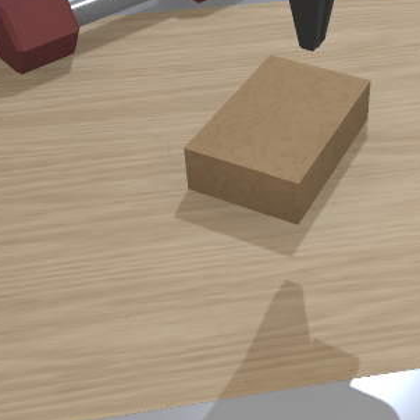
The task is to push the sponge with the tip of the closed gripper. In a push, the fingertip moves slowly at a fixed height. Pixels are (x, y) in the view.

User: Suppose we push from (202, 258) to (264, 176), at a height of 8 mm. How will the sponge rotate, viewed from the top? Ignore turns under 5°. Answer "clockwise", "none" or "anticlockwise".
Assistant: none
